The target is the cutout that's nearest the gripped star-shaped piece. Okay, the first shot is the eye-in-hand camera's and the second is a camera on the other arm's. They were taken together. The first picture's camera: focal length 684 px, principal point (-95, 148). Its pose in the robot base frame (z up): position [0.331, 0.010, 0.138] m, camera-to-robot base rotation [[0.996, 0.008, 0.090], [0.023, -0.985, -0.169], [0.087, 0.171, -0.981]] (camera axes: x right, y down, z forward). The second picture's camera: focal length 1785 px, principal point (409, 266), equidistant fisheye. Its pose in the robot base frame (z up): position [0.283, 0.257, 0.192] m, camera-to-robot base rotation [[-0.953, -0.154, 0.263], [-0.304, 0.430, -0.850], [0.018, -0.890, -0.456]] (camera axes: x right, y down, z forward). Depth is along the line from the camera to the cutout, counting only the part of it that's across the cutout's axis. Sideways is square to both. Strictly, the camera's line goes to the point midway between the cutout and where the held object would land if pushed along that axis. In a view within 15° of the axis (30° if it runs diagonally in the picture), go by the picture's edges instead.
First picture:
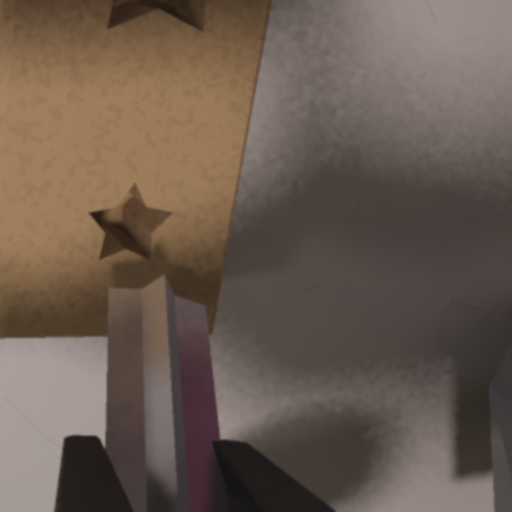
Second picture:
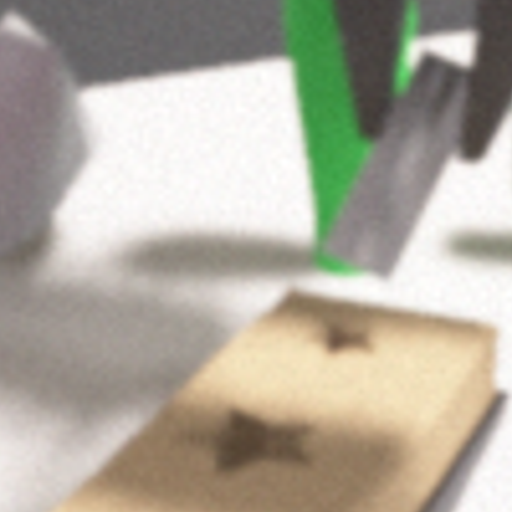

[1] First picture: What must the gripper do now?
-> Swing the gripped star-shaped piece's tail end 29° right and 4° closer to the camera, pivoting on its leading end. Shift the gripped star-shaped piece 6.4 mm right and 7.4 mm closer to the camera. Then guide it straight in.
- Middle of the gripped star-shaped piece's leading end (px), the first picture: (153, 306)
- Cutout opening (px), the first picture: (129, 225)
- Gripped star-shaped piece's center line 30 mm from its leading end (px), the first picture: (159, 481)
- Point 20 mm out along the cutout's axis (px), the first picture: (181, 277)
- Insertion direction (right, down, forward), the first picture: [-0.08, -0.28, 0.96]
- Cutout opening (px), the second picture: (341, 341)
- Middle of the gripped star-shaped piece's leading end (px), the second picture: (357, 268)
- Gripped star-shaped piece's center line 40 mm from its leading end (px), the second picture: (449, 84)
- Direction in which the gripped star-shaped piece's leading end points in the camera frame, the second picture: [-0.45, 0.89, 0.05]
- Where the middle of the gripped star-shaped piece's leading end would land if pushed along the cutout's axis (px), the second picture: (354, 322)
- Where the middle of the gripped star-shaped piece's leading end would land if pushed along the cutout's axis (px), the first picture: (126, 275)
